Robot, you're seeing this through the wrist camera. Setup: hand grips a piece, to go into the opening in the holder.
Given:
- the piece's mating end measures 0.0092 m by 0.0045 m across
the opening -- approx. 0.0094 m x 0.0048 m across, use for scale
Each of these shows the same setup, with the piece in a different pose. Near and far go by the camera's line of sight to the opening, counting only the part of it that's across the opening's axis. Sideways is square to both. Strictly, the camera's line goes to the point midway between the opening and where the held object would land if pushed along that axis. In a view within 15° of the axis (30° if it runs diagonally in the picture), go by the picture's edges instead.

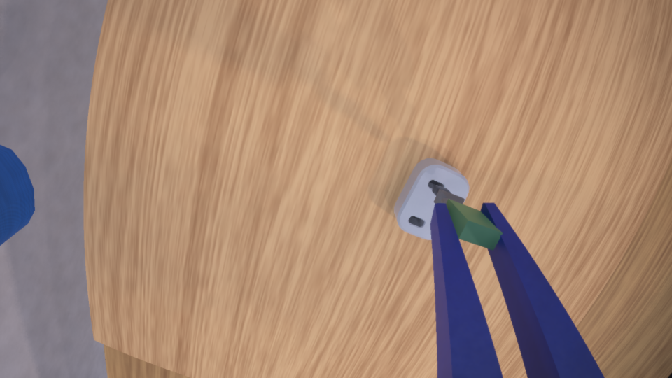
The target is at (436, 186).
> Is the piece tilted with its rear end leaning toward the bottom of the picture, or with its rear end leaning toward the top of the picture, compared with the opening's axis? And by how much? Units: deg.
Up, 3 degrees

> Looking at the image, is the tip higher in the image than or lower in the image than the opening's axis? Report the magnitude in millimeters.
Higher, 1.5 mm

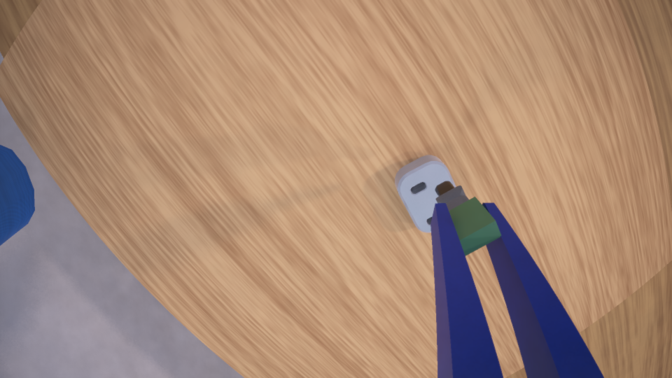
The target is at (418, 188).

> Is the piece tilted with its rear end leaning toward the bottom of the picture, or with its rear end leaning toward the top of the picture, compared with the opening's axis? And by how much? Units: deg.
0 degrees

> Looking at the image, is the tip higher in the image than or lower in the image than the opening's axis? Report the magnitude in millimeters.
Higher, 9.6 mm

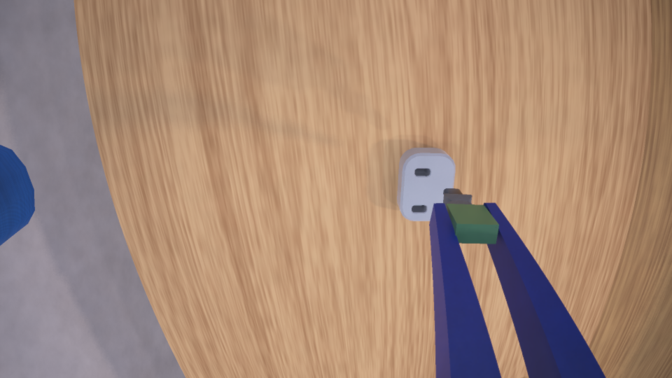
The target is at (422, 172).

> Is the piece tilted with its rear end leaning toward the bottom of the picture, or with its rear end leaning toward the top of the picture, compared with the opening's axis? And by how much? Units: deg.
Up, 5 degrees

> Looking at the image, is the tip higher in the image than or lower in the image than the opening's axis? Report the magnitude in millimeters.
Lower, 1.6 mm

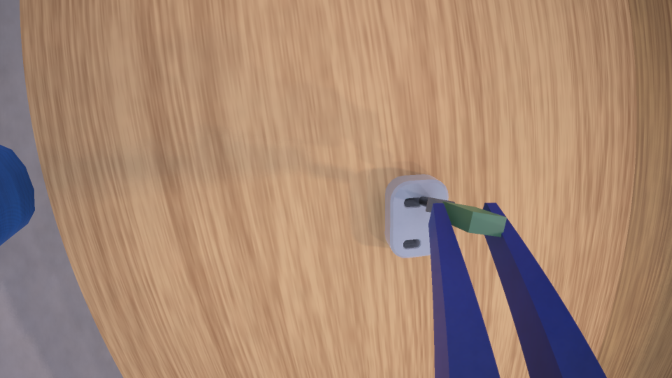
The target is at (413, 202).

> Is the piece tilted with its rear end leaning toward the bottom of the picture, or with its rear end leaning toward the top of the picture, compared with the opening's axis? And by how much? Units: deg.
Up, 7 degrees

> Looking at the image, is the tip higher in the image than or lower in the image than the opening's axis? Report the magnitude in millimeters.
Higher, 1.0 mm

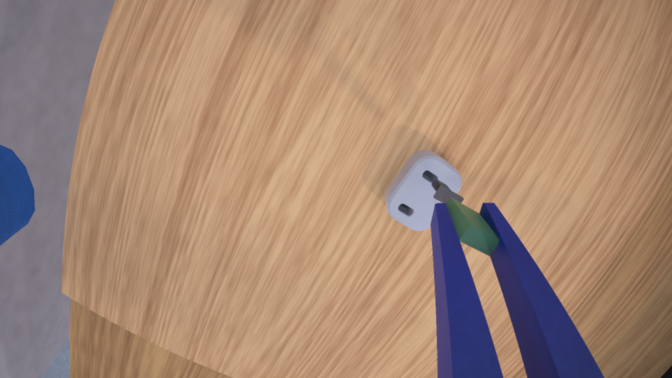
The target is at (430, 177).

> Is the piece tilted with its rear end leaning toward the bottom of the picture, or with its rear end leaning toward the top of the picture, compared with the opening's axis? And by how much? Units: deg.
Down, 2 degrees

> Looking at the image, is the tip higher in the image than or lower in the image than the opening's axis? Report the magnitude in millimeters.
Higher, 1.2 mm

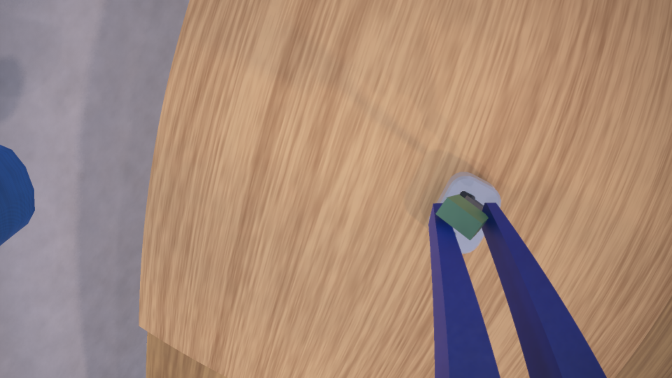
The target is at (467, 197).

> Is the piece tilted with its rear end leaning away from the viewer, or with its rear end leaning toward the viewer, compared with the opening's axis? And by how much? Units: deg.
Toward, 18 degrees

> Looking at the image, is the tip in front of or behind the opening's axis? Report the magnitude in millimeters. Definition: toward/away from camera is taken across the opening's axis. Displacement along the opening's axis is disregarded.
Behind, 4.2 mm

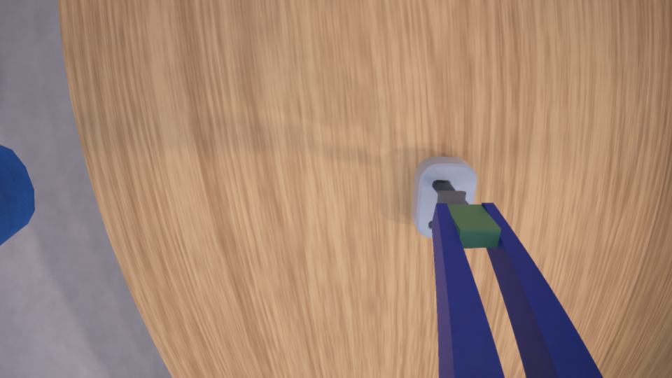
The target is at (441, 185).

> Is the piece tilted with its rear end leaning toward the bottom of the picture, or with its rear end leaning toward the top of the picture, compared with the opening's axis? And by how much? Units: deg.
0 degrees

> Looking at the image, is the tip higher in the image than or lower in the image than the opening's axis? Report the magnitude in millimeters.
0.0 mm

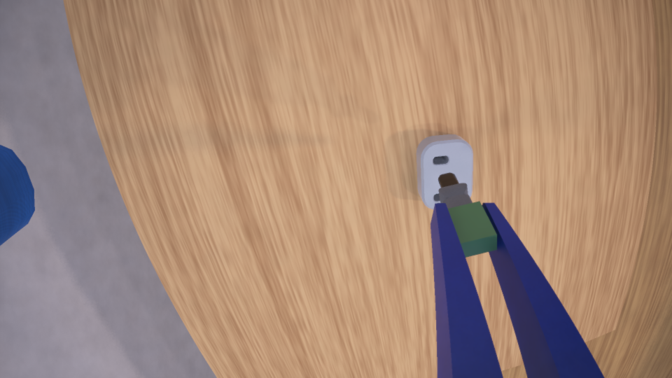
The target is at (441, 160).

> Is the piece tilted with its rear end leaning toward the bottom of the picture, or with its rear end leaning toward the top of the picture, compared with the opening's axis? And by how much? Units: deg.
Down, 9 degrees

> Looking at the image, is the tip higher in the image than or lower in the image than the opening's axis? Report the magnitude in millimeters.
Lower, 0.5 mm
